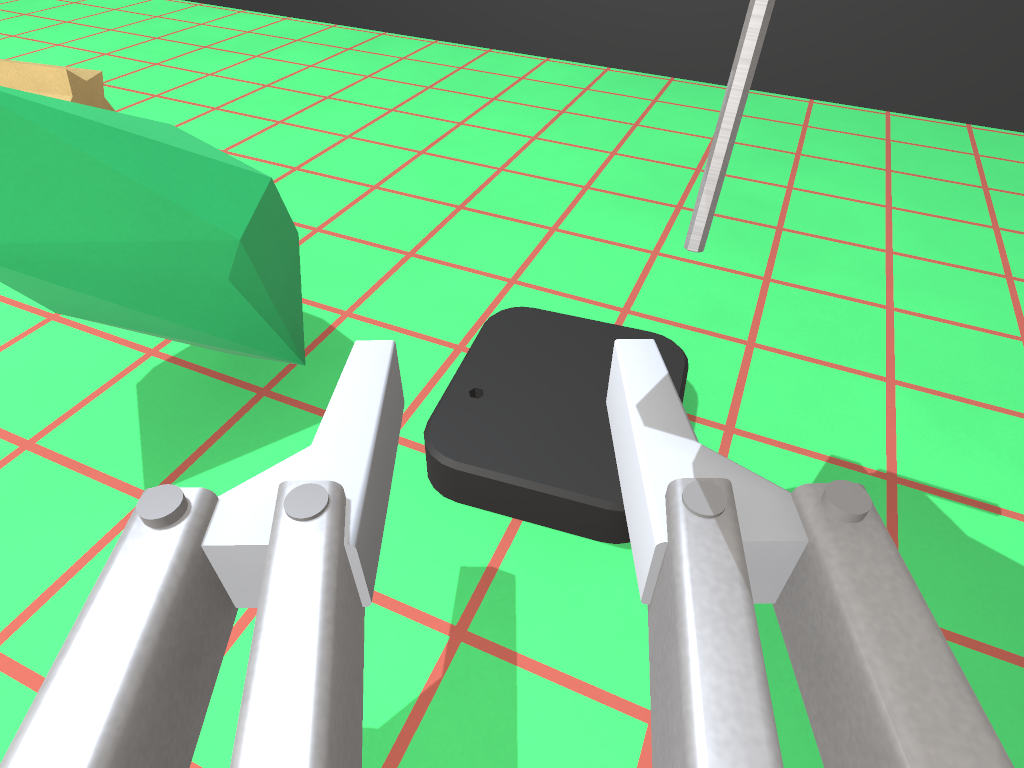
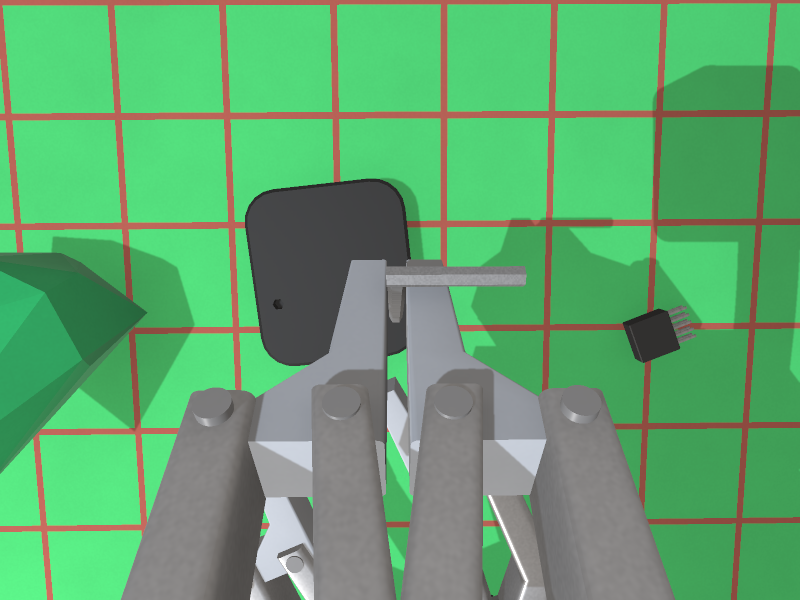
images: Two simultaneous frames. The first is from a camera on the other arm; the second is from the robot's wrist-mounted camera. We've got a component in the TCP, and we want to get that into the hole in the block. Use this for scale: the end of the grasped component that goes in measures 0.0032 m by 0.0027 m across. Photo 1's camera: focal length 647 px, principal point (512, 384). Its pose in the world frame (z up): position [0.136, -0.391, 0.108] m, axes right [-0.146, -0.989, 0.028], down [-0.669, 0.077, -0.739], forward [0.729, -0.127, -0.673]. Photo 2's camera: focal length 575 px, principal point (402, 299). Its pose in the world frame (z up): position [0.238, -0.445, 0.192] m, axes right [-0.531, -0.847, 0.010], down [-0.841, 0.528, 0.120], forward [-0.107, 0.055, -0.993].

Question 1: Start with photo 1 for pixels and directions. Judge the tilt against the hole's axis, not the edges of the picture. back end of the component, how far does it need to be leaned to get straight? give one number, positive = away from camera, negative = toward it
-14°
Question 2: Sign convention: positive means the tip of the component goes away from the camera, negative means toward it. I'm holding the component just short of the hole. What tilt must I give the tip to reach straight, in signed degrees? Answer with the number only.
14
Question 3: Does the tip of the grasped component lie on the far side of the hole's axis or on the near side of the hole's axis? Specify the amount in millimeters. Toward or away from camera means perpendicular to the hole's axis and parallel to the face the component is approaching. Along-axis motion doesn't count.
7.9 mm to the near side
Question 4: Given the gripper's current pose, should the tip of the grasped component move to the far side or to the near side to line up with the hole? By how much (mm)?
7.9 mm to the far side
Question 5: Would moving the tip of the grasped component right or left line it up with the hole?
left
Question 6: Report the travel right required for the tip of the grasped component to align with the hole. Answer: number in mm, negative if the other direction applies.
-36.5
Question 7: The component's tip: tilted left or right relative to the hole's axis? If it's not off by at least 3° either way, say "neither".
left
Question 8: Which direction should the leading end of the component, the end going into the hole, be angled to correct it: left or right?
right
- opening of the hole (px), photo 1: (476, 393)
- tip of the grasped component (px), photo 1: (693, 250)
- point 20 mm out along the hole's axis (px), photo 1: (475, 318)
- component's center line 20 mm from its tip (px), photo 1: (730, 115)
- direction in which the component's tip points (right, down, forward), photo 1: [-0.14, 0.87, 0.47]
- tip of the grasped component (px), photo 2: (395, 316)
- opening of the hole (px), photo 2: (278, 304)
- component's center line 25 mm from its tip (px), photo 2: (396, 303)
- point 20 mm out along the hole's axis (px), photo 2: (263, 313)
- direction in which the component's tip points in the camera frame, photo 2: [-0.02, 0.14, 0.99]
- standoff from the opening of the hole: 43.8 mm
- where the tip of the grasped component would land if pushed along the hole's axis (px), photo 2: (396, 296)
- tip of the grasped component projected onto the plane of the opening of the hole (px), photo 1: (646, 438)
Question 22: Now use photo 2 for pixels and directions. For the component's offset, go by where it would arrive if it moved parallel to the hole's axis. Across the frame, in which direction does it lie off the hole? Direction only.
right
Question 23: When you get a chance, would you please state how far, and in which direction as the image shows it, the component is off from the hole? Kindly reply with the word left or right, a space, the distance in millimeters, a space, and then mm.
right 37.2 mm
